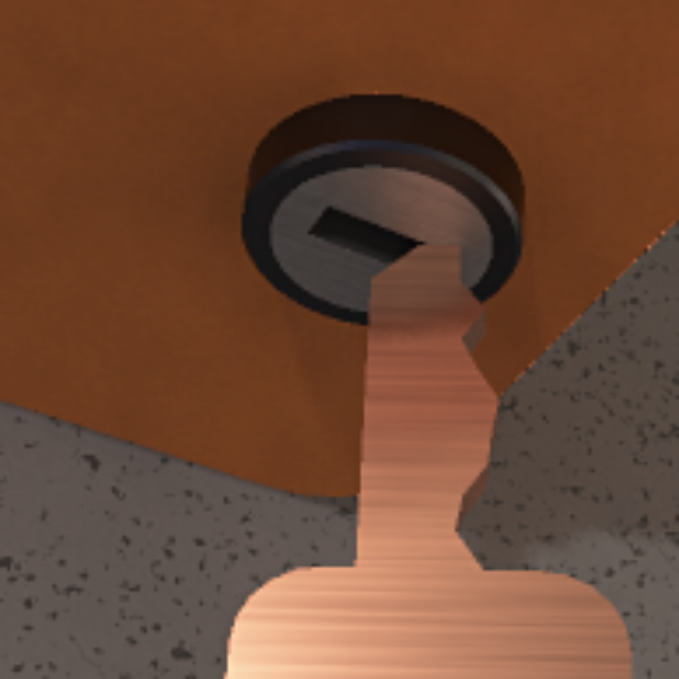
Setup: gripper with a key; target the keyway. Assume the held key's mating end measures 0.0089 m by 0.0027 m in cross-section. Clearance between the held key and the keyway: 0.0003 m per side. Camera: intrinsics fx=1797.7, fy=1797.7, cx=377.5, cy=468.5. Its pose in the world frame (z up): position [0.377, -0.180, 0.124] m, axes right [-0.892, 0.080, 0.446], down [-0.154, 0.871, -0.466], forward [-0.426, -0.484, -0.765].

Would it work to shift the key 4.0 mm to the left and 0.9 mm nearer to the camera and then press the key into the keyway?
Not yet. Turn the key 28 degrees clockwise, as seen from its back end. Then make that move, and slide it straight in.

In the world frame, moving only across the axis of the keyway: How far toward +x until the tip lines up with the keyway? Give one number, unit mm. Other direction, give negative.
3.9

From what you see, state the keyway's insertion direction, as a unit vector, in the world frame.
[-0.17, -0.99, 0.00]

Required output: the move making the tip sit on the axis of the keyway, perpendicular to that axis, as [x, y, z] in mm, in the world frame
[3.9, -0.7, -0.9]
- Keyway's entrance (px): (381, 243)
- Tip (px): (439, 259)
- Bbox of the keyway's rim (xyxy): [307, 205, 454, 280]
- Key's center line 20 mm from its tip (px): (433, 507)
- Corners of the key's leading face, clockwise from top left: (419, 245), (459, 245), (459, 272), (419, 272)
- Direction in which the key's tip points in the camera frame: [0.04, -0.82, 0.57]
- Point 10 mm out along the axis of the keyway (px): (370, 363)

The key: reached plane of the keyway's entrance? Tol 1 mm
Yes
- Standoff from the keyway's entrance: 0.2 mm
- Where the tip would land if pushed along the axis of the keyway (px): (439, 256)
